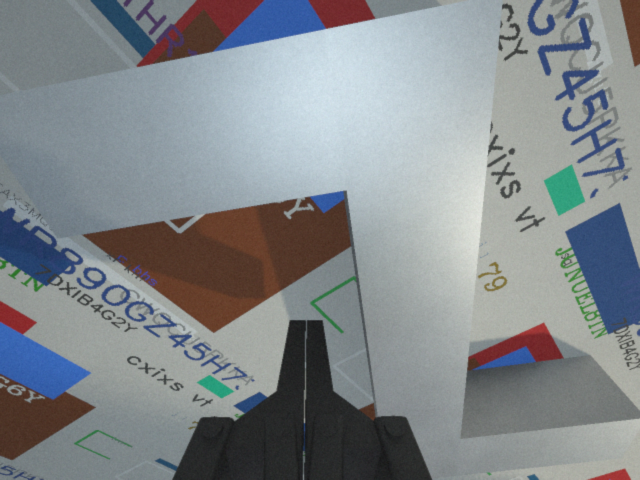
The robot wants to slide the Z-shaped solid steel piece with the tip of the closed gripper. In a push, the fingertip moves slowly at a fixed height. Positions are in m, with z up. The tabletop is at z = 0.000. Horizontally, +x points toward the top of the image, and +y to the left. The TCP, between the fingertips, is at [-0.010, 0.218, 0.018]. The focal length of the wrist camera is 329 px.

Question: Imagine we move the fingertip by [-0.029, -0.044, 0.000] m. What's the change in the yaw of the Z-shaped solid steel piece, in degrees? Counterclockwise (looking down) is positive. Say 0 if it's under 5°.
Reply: 7

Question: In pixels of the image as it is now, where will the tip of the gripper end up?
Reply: [422, 390]
